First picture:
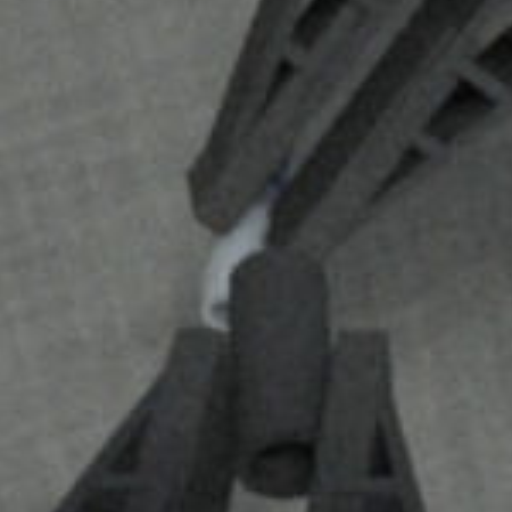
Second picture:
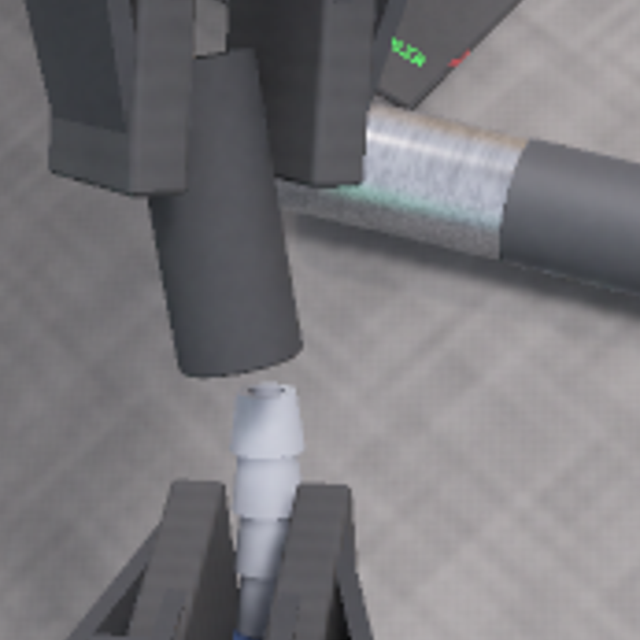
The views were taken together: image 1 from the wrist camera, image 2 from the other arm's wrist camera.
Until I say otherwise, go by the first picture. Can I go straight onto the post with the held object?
No. Swing the held object's back end 9 degrees to the left and 4 degrees toward the viewer, pivoting on its leading end. Shift the held object 5.3 mm to the left and 10.8 mm away from the viewer. Then guide it straight on.
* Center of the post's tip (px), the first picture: [224, 312]
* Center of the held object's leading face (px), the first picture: [277, 281]
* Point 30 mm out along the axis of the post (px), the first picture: [189, 501]
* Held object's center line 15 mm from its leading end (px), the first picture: [282, 382]
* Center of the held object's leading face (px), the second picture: [241, 361]
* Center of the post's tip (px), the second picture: [266, 390]
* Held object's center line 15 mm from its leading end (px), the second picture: [211, 189]
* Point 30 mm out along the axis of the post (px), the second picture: [265, 67]
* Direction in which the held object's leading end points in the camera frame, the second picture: [0.12, 0.93, 0.36]
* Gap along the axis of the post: 5.6 mm
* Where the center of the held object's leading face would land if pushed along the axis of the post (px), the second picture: [242, 424]
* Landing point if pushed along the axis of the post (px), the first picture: [282, 250]
